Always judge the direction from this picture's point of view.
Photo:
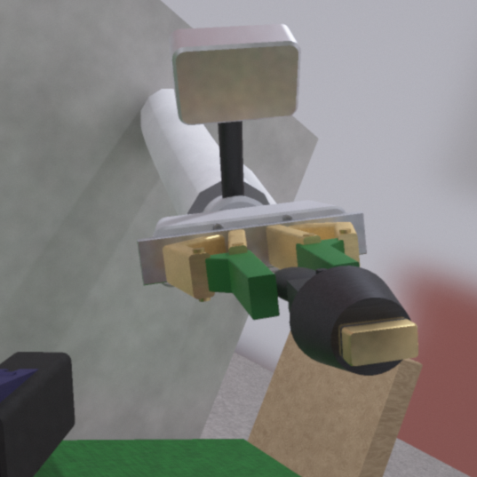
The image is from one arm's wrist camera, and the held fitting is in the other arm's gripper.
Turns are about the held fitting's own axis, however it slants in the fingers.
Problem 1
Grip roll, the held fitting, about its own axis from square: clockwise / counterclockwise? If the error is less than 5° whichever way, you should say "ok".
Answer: ok
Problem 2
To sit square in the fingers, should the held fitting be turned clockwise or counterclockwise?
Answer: counterclockwise
